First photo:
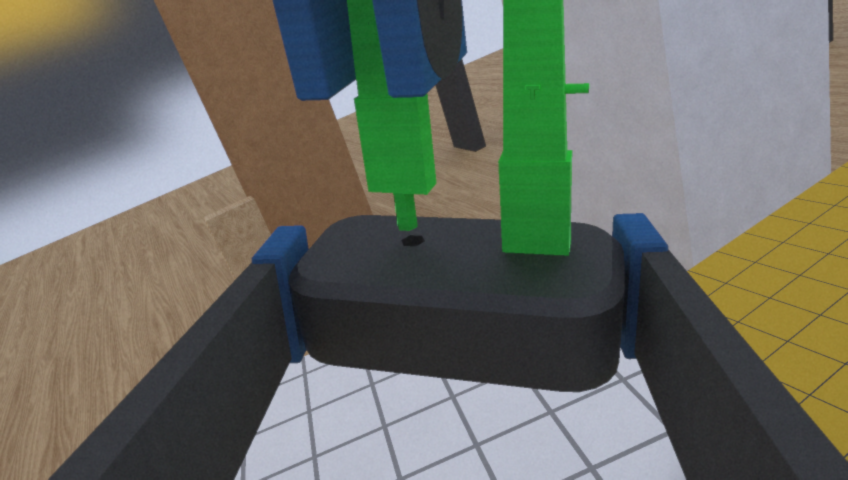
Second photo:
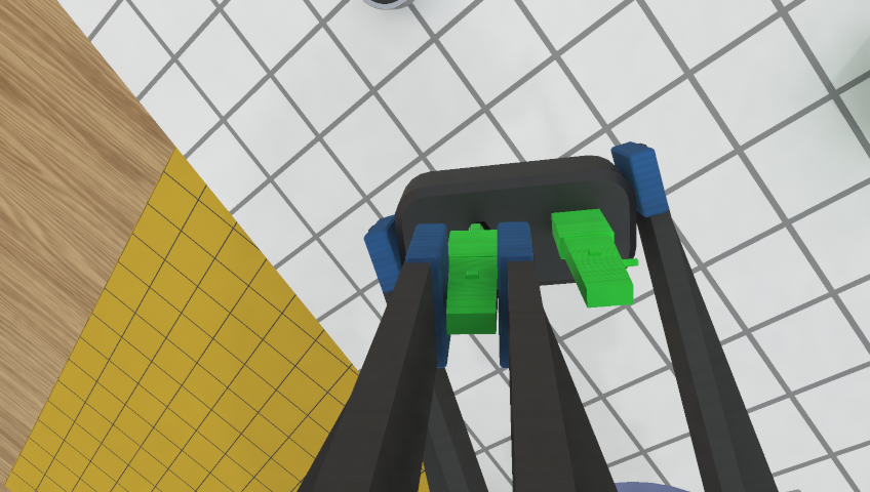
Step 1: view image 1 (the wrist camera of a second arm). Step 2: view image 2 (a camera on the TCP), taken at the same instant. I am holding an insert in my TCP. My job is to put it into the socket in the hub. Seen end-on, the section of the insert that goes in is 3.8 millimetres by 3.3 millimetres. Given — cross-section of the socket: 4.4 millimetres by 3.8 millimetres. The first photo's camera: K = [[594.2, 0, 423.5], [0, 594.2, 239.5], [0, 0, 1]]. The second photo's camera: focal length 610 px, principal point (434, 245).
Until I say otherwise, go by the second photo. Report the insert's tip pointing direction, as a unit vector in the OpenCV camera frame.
[0.08, -0.33, 0.94]
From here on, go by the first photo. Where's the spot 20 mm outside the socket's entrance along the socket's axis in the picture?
(398, 131)
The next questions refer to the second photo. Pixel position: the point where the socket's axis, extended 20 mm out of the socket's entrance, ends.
(480, 263)
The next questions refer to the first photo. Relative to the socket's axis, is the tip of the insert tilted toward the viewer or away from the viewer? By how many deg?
Toward, 2 degrees
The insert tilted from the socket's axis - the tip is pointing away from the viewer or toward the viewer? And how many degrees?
Toward, 2 degrees
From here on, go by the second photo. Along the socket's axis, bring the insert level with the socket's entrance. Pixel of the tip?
(476, 226)
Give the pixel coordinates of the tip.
(476, 230)
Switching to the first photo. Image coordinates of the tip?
(407, 226)
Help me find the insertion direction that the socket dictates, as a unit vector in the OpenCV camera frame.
[0.10, 0.87, 0.48]
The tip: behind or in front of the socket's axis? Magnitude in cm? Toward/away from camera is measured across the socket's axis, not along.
Behind, 0.10 cm
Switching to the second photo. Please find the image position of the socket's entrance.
(480, 229)
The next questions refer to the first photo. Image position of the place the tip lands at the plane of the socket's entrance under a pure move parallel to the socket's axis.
(409, 238)
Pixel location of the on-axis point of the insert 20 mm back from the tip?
(393, 114)
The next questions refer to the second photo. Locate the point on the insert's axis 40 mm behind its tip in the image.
(472, 305)
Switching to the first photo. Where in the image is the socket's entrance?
(413, 240)
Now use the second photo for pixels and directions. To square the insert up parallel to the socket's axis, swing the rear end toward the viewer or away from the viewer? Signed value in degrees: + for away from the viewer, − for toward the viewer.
1
